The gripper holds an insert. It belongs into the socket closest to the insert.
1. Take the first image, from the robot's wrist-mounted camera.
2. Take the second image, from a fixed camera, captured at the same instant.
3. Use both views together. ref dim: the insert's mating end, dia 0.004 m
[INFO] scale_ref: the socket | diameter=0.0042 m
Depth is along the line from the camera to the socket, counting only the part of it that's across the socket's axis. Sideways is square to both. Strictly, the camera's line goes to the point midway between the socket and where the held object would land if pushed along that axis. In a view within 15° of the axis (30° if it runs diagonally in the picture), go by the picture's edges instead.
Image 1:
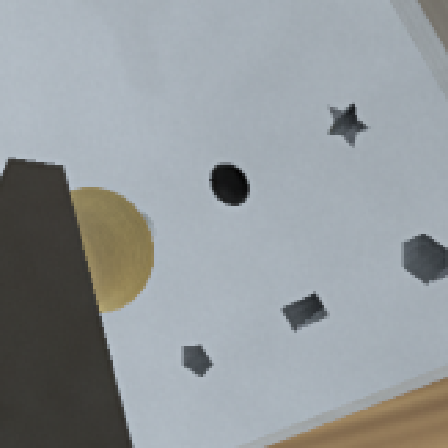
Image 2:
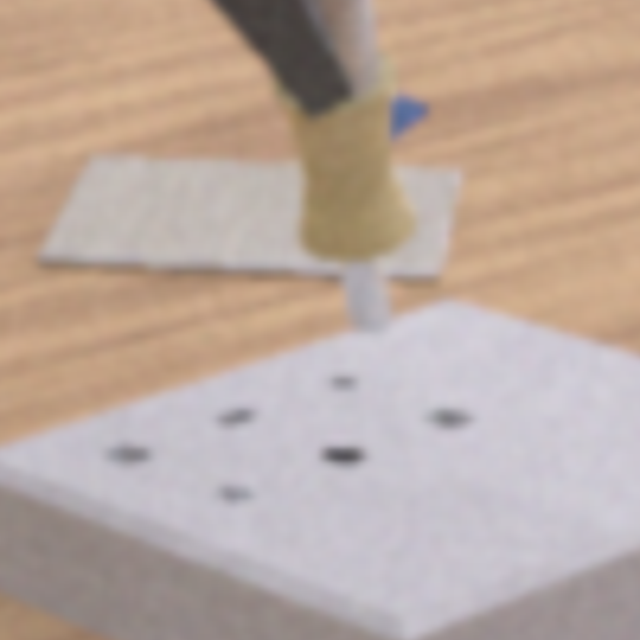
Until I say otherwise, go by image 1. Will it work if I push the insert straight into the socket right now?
Not yet. Tilt the insert's rear end 4° down in the image and 19° away from the camera, pivoting on its tip. Shift the insert 1.6 mm down in the image and 1.4 mm towards the camera. Then push it straight in.
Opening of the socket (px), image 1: [229, 184]
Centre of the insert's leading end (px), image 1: [135, 230]
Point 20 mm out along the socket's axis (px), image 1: [116, 265]
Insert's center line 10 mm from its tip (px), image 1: [97, 248]
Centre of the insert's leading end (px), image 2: [370, 321]
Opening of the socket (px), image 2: [344, 455]
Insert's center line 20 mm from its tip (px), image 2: [344, 147]
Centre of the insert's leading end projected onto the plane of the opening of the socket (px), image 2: [366, 455]
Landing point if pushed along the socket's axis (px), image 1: [210, 177]
